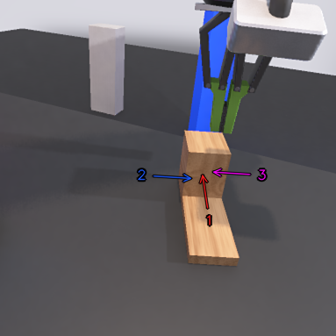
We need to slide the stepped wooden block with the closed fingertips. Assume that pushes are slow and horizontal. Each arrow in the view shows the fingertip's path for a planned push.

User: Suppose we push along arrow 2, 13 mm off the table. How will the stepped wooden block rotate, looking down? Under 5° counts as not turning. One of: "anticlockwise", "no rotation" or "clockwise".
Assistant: clockwise
